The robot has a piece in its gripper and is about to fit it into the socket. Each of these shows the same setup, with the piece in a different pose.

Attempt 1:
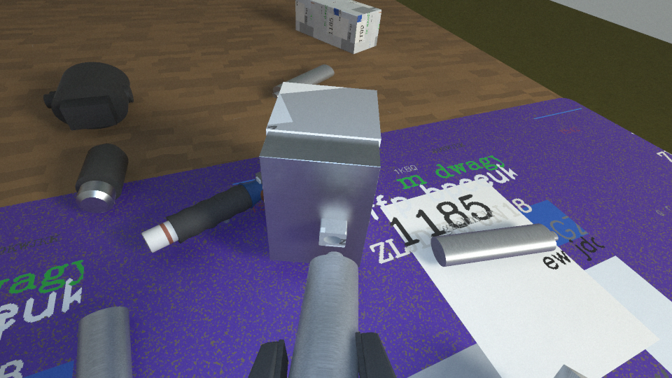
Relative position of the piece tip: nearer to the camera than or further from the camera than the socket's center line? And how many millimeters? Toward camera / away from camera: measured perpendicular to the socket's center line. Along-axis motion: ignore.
2.5 mm nearer
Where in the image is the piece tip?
[334, 255]
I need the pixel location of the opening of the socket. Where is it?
[332, 240]
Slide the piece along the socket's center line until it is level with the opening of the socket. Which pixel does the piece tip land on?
[336, 236]
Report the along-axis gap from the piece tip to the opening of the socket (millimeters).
10.1

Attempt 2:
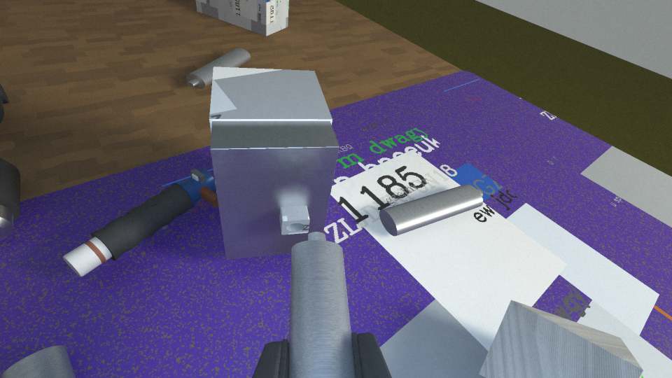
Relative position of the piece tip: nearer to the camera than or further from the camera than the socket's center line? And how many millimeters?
7.8 mm nearer
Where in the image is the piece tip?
[316, 235]
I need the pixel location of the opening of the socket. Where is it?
[295, 227]
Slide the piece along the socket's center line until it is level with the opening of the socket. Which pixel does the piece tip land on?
[311, 212]
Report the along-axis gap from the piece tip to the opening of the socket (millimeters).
12.2

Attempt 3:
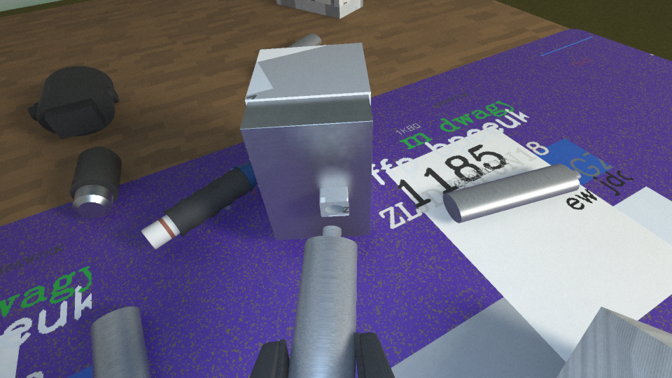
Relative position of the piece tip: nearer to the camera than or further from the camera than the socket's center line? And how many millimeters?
2.3 mm nearer
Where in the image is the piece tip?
[332, 228]
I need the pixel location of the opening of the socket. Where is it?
[334, 209]
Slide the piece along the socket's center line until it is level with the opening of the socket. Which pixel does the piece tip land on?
[331, 205]
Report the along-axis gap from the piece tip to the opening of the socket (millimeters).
11.6

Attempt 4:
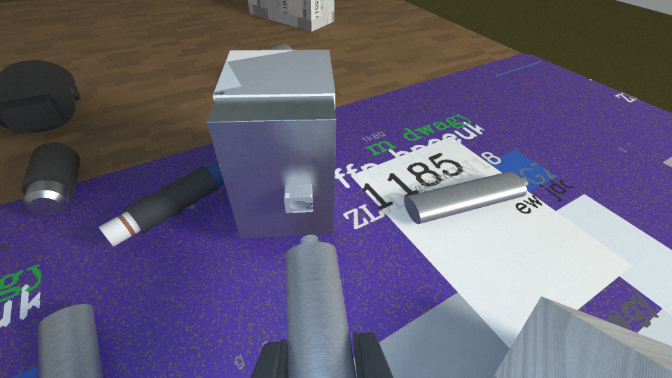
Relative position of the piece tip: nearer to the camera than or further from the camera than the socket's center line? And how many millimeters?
2.0 mm further
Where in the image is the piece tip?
[309, 238]
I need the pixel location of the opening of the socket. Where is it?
[298, 205]
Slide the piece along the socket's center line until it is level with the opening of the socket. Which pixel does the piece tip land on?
[308, 208]
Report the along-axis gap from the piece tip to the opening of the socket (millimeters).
16.3

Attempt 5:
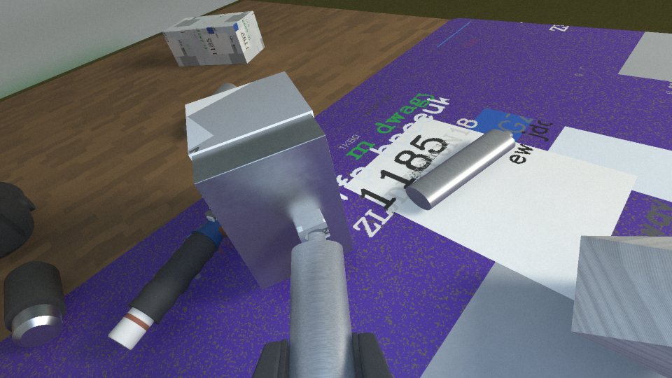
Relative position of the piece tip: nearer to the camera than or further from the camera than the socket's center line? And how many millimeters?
1.0 mm nearer
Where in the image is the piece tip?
[316, 235]
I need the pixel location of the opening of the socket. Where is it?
[314, 234]
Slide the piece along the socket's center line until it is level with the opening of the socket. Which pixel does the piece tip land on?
[315, 232]
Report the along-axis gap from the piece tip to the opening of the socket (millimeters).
1.6

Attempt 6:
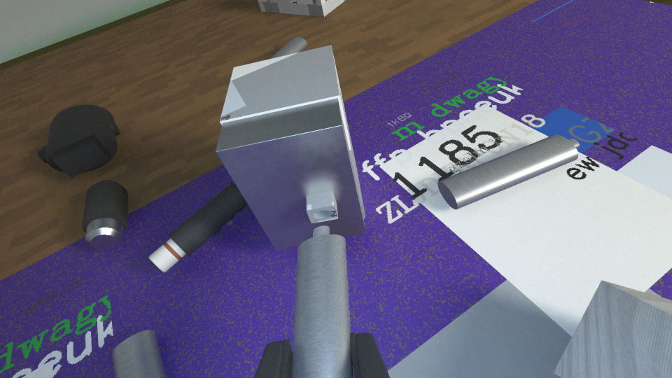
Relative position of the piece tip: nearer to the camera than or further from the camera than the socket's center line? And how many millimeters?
5.1 mm nearer
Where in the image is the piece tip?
[321, 229]
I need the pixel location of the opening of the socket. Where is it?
[322, 214]
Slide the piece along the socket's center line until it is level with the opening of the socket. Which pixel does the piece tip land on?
[319, 207]
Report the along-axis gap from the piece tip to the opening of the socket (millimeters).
11.2

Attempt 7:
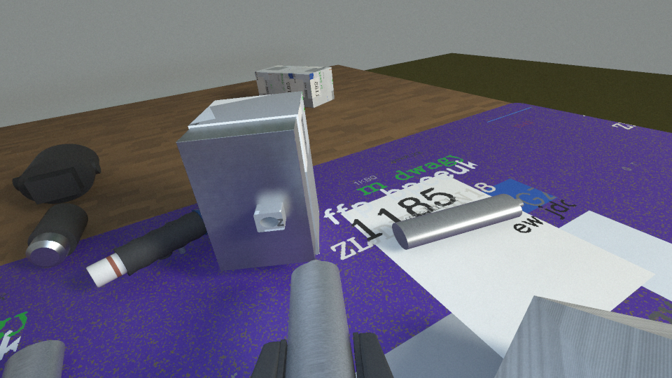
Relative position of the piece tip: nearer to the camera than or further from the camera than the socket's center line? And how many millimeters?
11.1 mm further
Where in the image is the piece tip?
[314, 264]
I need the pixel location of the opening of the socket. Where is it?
[269, 222]
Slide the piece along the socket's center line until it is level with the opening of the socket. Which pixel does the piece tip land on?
[314, 246]
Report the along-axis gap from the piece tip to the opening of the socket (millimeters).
11.5

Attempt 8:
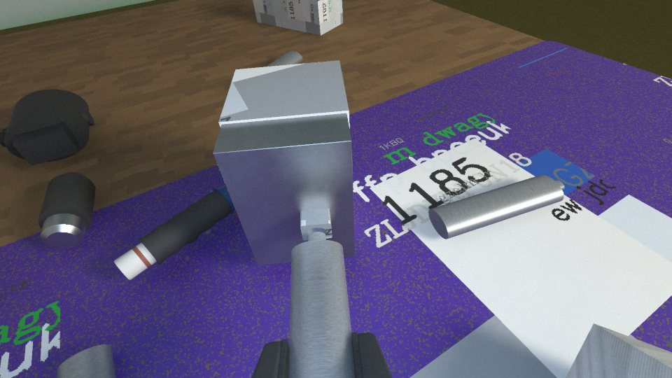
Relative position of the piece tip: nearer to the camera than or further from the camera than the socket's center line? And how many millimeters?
0.0 mm
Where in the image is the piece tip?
[316, 235]
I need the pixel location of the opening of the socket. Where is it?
[316, 232]
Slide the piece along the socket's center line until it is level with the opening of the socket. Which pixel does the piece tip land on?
[316, 232]
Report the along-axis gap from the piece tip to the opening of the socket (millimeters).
1.5
